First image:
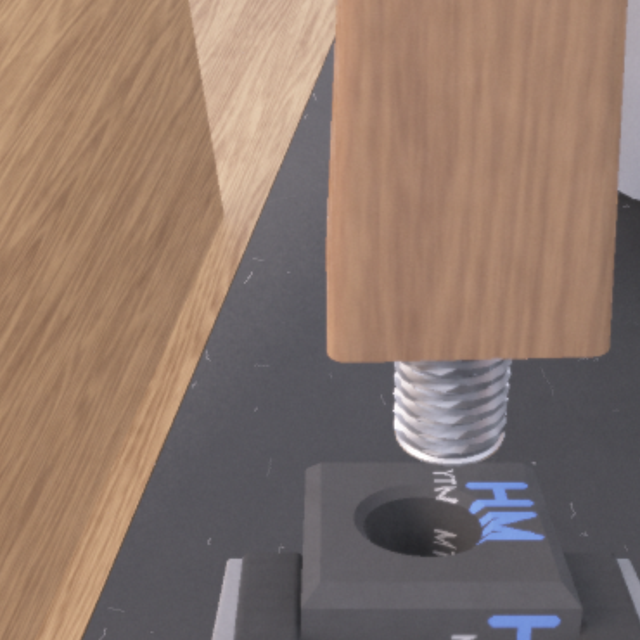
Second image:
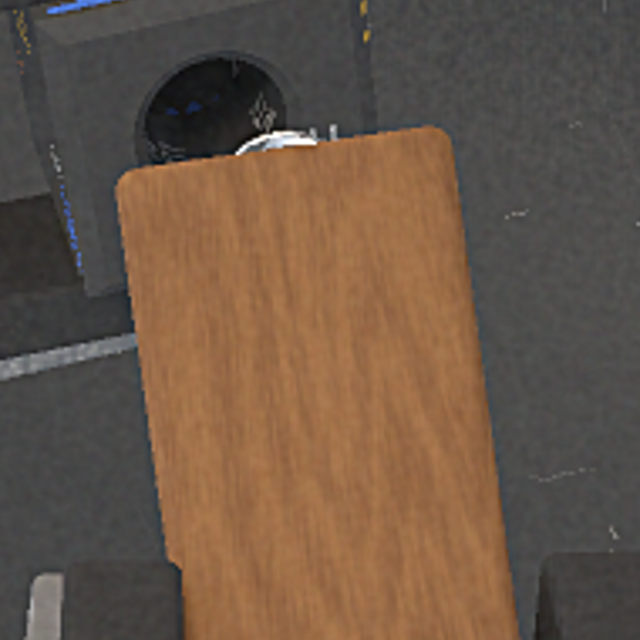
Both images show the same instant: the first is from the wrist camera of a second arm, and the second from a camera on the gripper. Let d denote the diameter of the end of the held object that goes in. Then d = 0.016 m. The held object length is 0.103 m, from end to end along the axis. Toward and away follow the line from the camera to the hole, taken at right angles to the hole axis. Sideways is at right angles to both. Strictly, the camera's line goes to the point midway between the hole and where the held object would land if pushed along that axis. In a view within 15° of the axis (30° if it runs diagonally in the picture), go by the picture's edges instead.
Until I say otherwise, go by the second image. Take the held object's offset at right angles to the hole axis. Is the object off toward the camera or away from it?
away

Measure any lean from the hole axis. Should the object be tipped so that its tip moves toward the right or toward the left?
Its tip should move toward the left.

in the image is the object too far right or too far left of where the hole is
too far right

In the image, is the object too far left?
No

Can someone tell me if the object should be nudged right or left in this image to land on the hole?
It should be nudged left.
